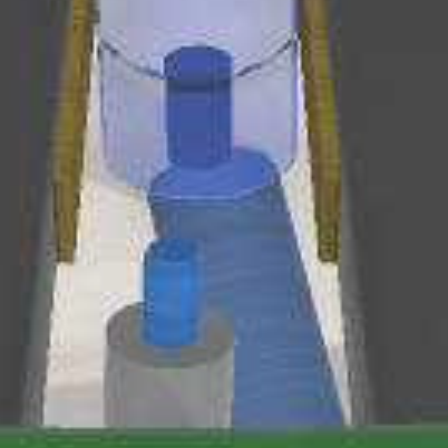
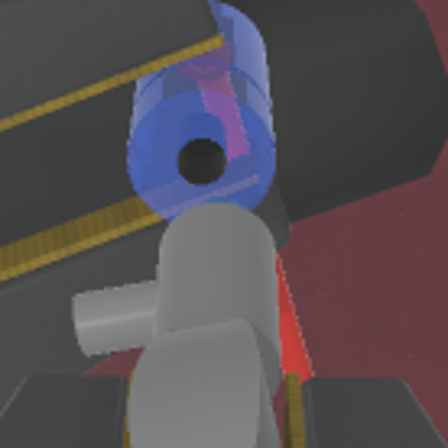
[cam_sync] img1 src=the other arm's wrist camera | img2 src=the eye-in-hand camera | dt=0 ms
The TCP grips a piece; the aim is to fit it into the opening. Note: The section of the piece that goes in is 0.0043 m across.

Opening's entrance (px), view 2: (201, 161)
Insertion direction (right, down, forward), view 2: [0.00, -0.34, 0.94]
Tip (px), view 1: (173, 249)
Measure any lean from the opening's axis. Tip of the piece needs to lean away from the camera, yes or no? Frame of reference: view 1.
No
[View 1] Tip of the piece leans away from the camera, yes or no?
Yes
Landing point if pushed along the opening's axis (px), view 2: (217, 179)
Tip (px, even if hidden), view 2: (218, 215)
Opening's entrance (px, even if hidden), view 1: (200, 153)
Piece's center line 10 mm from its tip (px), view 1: (169, 362)
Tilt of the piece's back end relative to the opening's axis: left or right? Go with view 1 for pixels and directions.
Left
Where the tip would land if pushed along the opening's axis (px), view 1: (170, 148)
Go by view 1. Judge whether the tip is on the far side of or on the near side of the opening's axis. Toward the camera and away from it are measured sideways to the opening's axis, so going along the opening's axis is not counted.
Far side
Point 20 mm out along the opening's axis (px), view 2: (200, 251)
